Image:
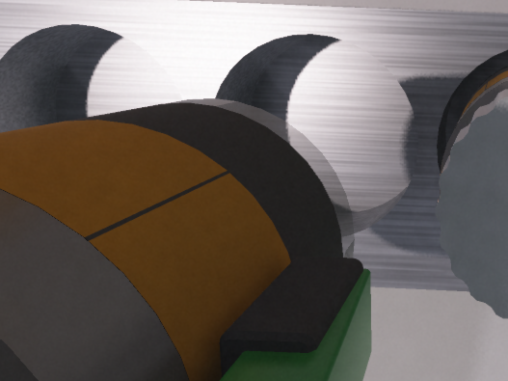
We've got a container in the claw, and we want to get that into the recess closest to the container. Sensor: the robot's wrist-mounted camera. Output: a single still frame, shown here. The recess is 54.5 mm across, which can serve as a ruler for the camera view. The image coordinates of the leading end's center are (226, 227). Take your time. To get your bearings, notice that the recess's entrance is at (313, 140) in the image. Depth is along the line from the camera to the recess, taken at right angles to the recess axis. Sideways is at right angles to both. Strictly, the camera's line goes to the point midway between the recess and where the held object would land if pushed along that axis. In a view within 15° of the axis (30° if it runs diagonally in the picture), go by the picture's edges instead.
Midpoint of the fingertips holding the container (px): (105, 302)
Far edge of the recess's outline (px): (229, 191)
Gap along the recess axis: 42.3 mm
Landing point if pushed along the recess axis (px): (321, 164)
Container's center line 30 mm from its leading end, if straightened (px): (63, 338)
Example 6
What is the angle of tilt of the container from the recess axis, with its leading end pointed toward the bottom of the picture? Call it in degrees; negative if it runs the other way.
0
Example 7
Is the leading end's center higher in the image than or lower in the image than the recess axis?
Lower
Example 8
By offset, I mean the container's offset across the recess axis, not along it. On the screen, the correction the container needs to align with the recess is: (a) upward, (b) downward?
(a) upward
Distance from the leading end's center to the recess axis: 6.5 mm
